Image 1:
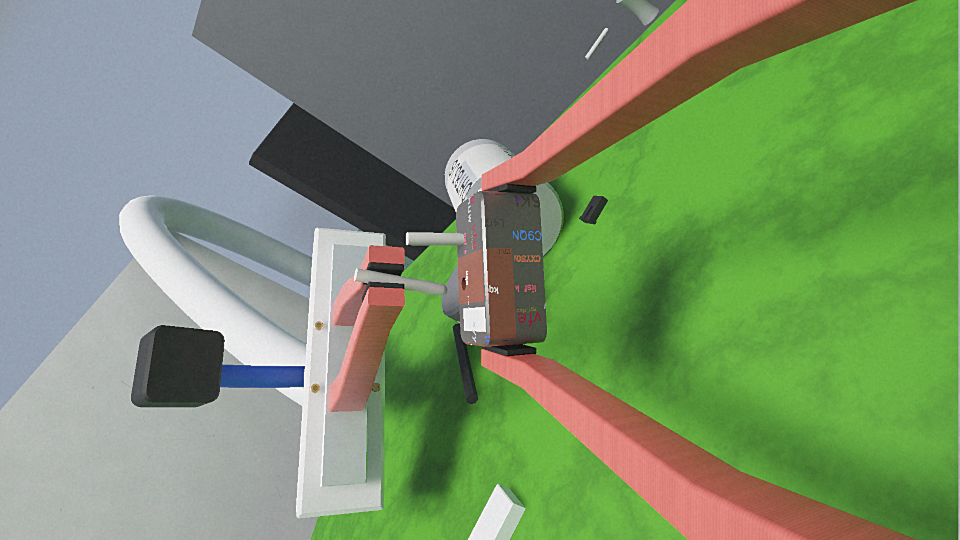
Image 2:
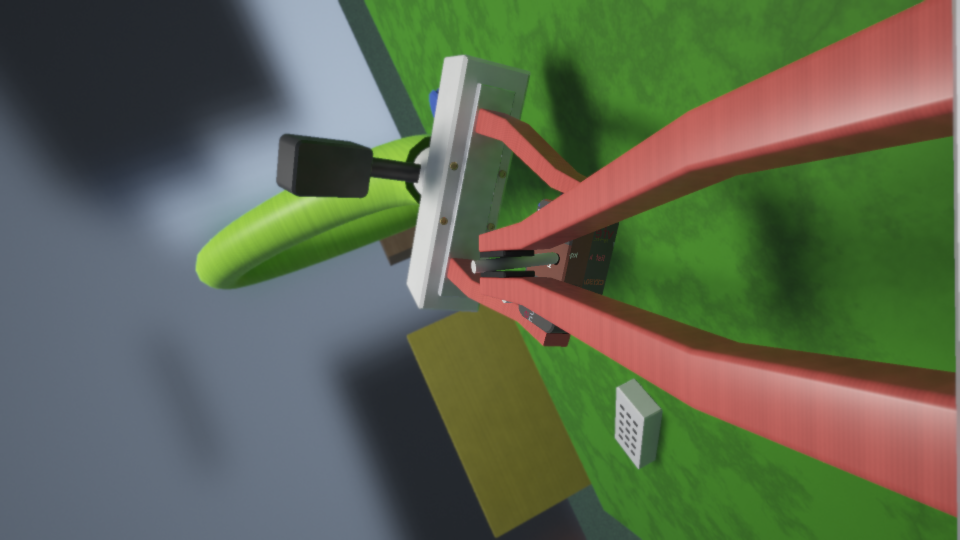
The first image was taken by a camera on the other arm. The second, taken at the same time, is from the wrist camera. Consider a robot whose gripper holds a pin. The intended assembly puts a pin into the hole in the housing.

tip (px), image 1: (446, 290)
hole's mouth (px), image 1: (463, 283)
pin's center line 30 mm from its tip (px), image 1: (360, 275)
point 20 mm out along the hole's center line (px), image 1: (405, 285)
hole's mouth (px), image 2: (556, 259)
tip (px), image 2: (557, 257)
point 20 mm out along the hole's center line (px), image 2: (509, 255)
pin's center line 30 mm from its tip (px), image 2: (478, 266)
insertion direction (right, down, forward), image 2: [0.89, 0.05, 0.45]
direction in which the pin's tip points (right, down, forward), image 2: [0.93, -0.11, 0.34]
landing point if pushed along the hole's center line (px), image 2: (567, 258)
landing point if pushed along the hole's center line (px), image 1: (458, 290)
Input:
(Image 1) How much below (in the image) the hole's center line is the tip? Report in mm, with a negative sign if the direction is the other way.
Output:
2.3
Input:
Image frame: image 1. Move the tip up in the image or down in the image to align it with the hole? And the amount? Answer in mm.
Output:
up, 2.3 mm
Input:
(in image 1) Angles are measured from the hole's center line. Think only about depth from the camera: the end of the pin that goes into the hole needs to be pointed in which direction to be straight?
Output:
Toward the camera
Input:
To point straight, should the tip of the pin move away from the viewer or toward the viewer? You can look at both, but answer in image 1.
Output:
toward
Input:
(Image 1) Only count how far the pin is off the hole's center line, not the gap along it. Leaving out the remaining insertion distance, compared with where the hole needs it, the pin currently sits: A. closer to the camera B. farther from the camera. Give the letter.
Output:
B
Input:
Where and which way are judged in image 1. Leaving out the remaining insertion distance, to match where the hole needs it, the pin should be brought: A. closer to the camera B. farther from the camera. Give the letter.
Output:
A
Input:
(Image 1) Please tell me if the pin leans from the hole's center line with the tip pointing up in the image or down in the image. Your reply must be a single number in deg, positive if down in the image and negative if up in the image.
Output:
11
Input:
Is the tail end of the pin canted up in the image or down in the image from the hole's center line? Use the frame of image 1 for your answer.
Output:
up
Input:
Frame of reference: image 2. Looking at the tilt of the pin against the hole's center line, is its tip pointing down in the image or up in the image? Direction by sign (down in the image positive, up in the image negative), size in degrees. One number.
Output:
-10
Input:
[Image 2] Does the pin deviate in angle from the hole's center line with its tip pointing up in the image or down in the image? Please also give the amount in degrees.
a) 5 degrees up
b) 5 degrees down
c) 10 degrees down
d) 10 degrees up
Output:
d
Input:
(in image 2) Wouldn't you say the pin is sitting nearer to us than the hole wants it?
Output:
Yes
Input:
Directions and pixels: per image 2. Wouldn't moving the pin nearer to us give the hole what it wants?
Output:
No
